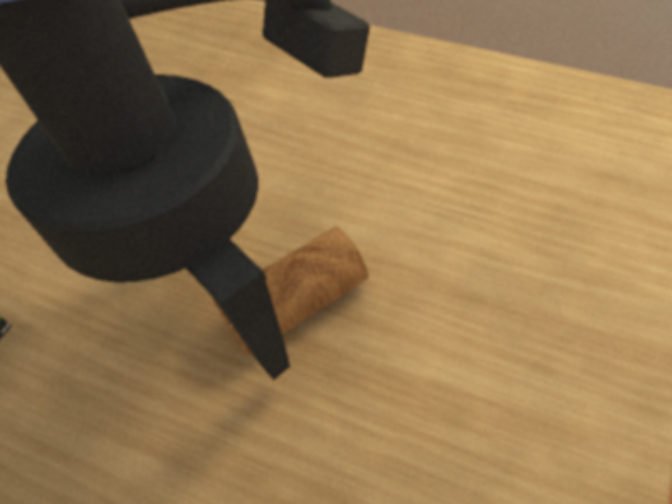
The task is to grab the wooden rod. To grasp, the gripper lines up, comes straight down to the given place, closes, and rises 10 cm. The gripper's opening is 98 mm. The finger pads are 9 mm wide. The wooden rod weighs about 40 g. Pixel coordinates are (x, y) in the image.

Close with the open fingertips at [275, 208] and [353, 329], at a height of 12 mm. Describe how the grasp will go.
It's held firmly, and lifts cleanly.
